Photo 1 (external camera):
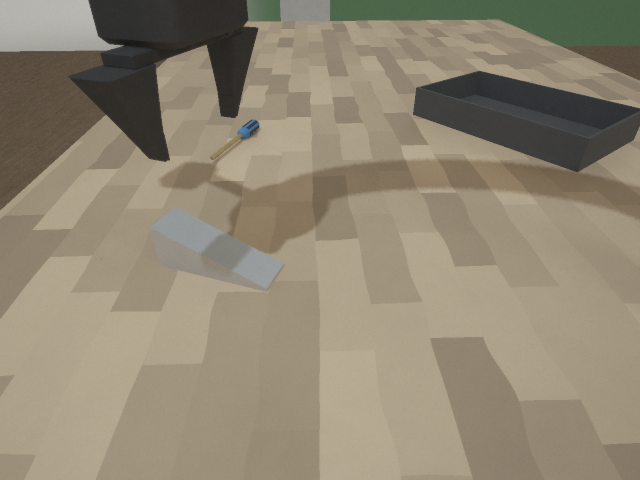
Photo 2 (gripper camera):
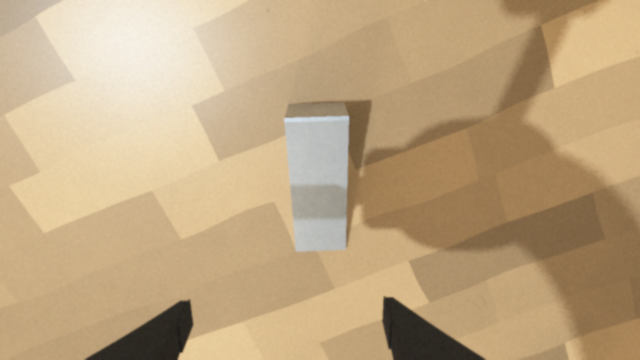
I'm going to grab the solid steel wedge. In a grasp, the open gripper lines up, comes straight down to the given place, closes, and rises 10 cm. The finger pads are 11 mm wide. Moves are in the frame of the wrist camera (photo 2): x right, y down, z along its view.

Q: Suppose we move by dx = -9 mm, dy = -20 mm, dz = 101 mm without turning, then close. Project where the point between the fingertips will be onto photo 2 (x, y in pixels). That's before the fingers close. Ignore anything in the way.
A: (284, 223)

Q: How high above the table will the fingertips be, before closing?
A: 7 mm

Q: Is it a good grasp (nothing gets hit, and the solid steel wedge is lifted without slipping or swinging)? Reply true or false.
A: false
